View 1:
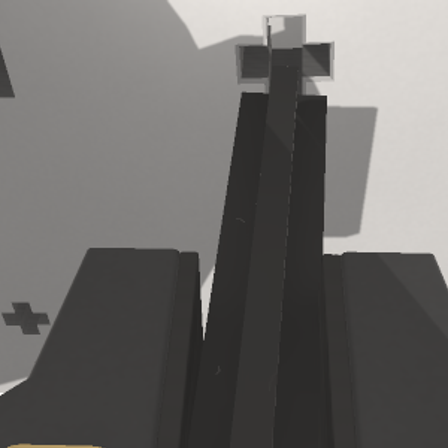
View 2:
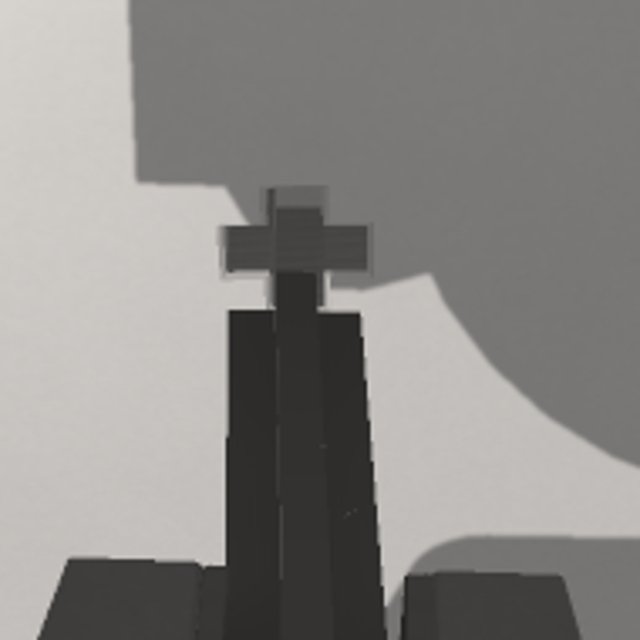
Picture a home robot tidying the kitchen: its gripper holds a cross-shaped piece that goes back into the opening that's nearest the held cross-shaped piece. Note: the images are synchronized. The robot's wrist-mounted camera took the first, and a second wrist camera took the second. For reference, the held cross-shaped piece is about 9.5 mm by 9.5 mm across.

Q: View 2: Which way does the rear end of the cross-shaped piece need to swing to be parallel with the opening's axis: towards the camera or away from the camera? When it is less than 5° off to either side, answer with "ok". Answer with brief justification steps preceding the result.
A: Leading end at (294, 327)
20 mm back along its center line: (300, 511)
If it were straight, that would be at (289, 516)
The difference has a component of 5.6 px towards the camera
At about 11.46 px/mm, that's 5.6 / 11.46 = 0.5 mm
Its rear end leans asin(0.5 / 20) = 1° that way, so its leading end points away from the camera
Final answer: ok
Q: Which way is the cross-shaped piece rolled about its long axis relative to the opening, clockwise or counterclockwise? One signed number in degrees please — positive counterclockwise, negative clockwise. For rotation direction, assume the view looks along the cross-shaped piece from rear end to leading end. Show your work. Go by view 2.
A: Across its leading end, its midline runs from (228, 326) to (360, 327)
Matched to the opening, that would run from (228, 329) to (360, 324)
So it's rolled about 3° clockwise
Final answer: -3
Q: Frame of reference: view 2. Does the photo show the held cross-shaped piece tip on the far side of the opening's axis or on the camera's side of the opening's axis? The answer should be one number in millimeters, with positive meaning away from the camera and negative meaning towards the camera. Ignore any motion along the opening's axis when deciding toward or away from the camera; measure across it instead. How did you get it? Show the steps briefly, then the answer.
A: View 2: leading end at (294, 327), opening at (296, 252)
View 1: leading end at (283, 105), opening at (284, 63)
Let g be the gap along the axis, d the offset away from view 2's camera, and s the offset to the right in view 2
s ≈ 0.0 mm
In view 2 it looks 5.3 mm out along the axis: 0.57 g + 0.82 d = 5.3
In view 1 it looks 4.4 mm out along the axis: 0.47 g - 0.88 d - 0.02 s = 4.4
Solving: g = 9.3 mm, d = 0.0 mm
Final answer: 0.0
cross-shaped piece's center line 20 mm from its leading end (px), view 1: (273, 221)
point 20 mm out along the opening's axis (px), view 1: (282, 160)
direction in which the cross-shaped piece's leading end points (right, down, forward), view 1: [0.08, -0.76, 0.64]
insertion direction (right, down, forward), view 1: [0.05, -0.75, 0.66]
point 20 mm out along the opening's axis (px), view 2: (291, 422)
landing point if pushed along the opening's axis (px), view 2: (296, 252)
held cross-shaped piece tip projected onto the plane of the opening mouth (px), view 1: (284, 63)
